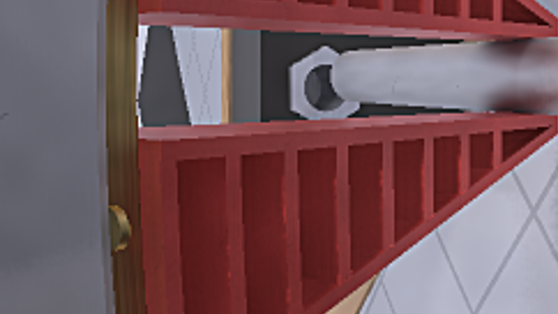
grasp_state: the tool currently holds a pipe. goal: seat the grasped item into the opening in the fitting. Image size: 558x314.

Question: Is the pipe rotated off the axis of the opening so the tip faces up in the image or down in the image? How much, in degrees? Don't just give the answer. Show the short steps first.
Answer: Tip at [354, 76]
50 mm back along its center line: [427, 76]
If it were straight, that would be at [431, 72]
The difference has a component of 3.6 px down in the image
At about 4.22 px/mm, that's 3.6 / 4.22 = 0.9 mm
Its back end leans asin(0.9 / 50) = 1° that way, so its tip points up in the image
Final answer: up, 1°
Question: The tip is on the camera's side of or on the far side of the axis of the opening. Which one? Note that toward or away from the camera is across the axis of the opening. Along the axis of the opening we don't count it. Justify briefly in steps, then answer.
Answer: Tip at [354, 76], opening at [326, 87]
Gap along the axis ≈ 28.8 mm
Pushed straight in, it lands at [320, 77]
Its miss has a component of 5.2 px towards the camera
Scale that way ≈ 2.98 px/mm
Offset = 5.2 / 2.98 = 1.7 mm
Final answer: camera's side
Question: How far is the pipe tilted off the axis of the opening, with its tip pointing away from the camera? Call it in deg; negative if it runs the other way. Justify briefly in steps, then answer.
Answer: If it were straight, the pipe would be seen about 22° from end-on
It's seen about 20° from end-on
Its back end leans 22 - 20 = 2° towards the camera, so its tip points away from the camera
Final answer: 2
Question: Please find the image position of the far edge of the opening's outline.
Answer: [347, 87]
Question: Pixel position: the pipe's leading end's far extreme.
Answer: [377, 75]
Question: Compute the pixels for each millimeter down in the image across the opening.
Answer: 3.2
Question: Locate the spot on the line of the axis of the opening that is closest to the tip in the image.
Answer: [360, 87]
